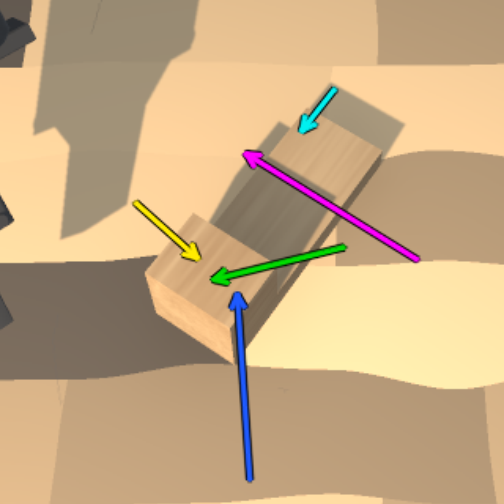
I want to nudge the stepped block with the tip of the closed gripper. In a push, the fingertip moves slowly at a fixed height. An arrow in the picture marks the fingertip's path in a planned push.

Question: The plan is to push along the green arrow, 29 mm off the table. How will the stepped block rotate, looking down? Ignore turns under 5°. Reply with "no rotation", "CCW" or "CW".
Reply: CW
